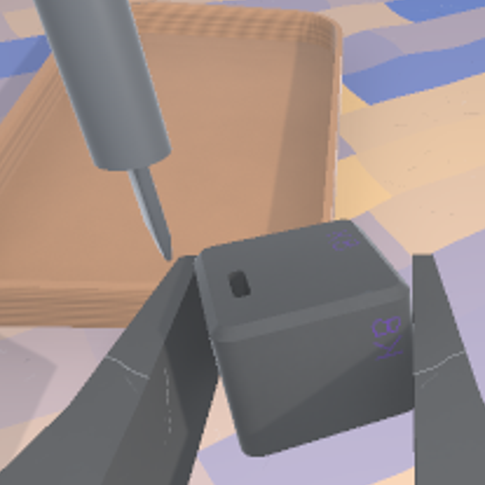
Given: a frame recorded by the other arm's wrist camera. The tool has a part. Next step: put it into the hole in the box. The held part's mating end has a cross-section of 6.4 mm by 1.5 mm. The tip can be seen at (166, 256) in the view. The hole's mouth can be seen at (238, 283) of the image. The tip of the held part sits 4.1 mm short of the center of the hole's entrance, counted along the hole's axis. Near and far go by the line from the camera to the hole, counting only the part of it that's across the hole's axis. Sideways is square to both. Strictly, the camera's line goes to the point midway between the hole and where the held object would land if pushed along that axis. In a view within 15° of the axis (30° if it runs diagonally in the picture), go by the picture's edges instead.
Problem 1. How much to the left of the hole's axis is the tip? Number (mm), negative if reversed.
7.0

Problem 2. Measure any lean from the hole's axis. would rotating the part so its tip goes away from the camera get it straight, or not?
no

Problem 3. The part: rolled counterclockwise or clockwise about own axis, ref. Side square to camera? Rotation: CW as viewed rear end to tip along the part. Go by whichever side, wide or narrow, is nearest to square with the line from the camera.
Counterclockwise

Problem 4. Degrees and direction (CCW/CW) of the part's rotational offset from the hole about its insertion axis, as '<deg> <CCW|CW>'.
11.3 CCW
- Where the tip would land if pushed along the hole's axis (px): (175, 287)
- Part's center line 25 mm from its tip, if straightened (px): (96, 20)
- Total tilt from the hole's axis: 4.6°
